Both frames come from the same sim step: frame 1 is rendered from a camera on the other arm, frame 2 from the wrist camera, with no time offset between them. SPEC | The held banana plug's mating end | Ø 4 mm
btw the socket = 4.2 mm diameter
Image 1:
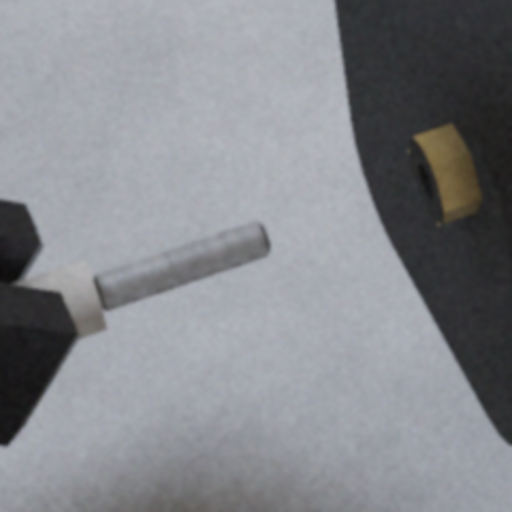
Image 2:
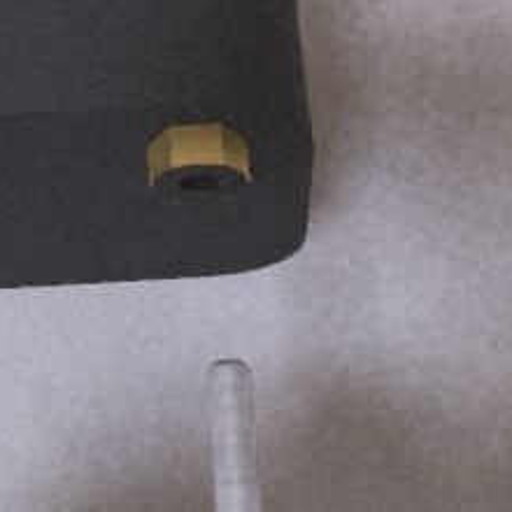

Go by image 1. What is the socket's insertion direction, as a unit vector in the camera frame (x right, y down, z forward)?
[0.89, -0.30, 0.35]

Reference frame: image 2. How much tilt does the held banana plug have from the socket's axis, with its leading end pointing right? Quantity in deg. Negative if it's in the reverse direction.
0

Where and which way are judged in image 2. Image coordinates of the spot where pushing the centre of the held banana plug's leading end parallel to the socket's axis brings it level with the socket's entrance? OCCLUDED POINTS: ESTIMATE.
[215, 176]

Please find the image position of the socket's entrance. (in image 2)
[199, 183]

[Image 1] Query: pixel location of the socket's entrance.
[426, 181]

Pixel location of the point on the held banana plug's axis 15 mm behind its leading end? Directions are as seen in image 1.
[124, 285]

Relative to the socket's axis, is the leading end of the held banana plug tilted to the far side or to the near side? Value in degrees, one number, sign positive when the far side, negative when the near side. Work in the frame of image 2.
0

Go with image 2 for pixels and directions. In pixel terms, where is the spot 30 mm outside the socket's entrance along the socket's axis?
[219, 508]

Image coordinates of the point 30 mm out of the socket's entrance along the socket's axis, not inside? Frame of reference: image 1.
[153, 273]

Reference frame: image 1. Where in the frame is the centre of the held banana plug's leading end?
[266, 236]

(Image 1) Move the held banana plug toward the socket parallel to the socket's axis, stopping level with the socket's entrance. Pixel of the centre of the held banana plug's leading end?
[431, 181]

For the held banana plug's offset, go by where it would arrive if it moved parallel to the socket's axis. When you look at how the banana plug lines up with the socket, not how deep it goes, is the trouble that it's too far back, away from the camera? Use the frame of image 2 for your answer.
No

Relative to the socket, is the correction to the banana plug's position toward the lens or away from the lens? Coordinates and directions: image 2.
Away from the lens

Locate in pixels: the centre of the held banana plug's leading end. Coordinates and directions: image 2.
[228, 363]
